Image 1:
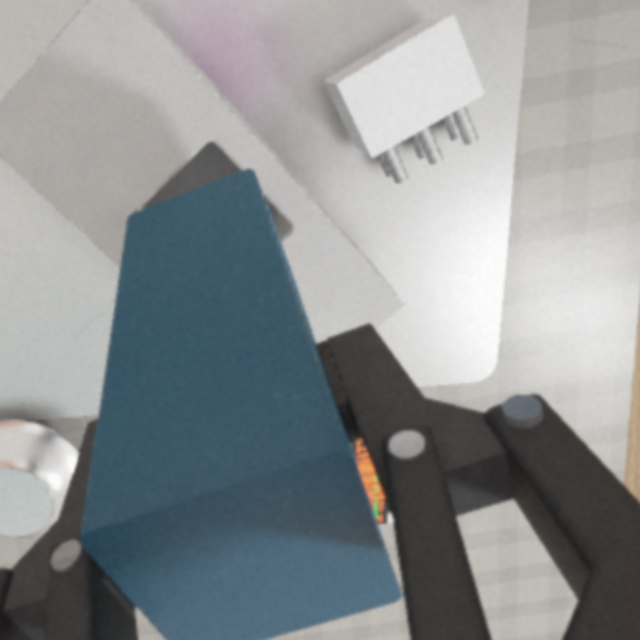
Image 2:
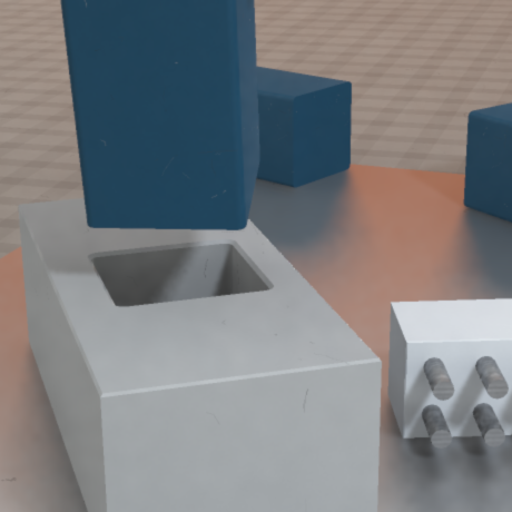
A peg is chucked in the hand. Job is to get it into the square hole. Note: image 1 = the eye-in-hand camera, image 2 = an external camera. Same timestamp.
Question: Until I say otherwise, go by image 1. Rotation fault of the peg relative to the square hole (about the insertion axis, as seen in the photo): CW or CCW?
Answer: CW
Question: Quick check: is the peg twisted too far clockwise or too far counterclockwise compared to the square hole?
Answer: clockwise
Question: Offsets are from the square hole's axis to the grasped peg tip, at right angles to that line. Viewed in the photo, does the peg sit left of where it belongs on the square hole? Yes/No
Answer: No
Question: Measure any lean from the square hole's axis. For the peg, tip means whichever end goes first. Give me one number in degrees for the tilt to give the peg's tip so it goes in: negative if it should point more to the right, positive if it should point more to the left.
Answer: -4°
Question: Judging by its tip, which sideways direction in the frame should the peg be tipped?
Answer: Right
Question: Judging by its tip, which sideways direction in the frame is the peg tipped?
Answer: Left
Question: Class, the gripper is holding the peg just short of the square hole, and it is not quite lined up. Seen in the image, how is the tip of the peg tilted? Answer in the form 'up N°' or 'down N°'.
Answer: up 11°
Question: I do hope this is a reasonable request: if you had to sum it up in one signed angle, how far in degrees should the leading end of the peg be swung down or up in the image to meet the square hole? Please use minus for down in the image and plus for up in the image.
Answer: -11°
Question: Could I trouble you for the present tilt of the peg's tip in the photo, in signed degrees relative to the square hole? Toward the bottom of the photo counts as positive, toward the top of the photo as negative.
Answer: -11°
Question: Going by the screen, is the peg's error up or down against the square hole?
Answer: The error is down on the screen.
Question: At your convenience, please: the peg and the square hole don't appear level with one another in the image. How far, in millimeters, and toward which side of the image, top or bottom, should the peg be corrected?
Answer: Toward the top, 1.2 mm
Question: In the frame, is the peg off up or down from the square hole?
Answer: down
